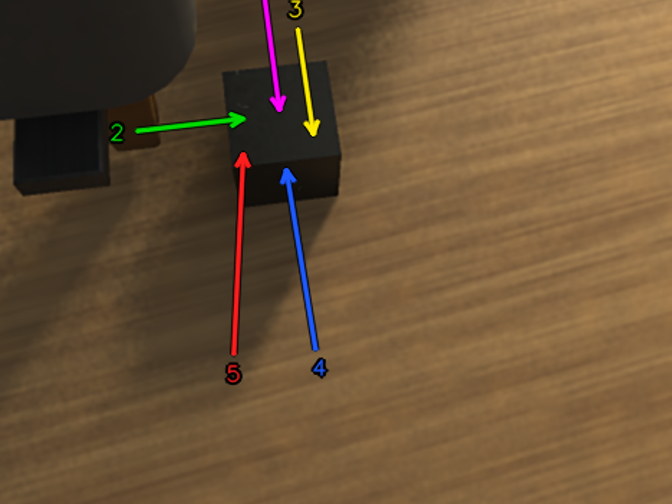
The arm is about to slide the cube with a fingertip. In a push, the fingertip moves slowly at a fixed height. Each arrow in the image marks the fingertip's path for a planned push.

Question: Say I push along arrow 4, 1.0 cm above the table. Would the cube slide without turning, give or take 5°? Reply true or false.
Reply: true

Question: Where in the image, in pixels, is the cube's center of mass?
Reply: [282, 136]
